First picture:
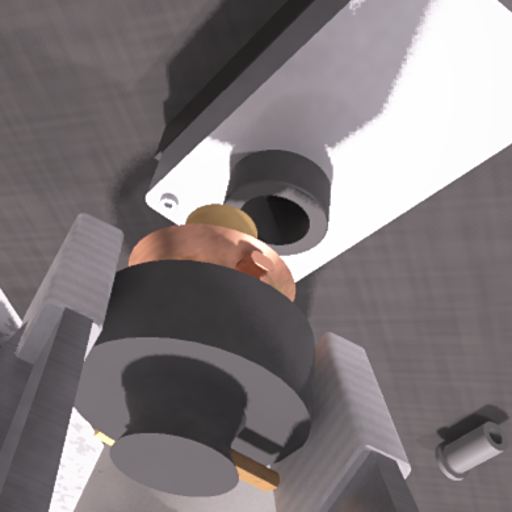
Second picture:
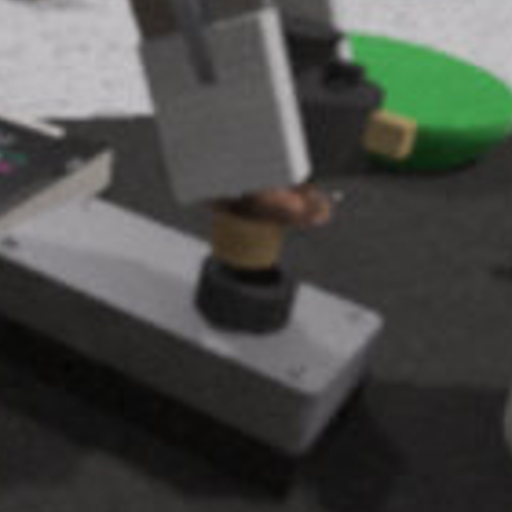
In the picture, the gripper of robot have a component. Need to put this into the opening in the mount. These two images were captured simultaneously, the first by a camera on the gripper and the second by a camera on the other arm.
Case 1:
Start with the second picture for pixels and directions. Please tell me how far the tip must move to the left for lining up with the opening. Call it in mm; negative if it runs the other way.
-3.0
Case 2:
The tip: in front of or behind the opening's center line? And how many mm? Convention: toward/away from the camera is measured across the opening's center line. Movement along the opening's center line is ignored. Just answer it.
11.5 mm in front
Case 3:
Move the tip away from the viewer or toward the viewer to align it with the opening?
away
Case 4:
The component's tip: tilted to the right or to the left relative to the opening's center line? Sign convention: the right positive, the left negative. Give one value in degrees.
-0.5
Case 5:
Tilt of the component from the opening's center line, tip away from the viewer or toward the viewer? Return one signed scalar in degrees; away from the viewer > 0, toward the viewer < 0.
-1.9
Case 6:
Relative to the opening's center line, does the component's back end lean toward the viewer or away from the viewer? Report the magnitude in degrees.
1.9° away
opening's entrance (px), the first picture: [274, 221]
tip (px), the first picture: [221, 227]
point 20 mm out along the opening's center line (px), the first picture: [262, 292]
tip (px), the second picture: [241, 252]
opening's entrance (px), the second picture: [250, 271]
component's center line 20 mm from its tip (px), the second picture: [262, 167]
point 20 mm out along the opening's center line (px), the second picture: [269, 194]
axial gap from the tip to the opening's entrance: 9.6 mm
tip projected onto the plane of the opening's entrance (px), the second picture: [233, 290]
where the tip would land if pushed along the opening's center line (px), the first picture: [229, 196]
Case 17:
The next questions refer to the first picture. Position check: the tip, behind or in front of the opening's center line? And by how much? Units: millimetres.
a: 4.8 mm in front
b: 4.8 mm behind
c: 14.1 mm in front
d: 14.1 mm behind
a
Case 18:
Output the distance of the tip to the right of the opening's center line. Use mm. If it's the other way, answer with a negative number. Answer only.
-10.9
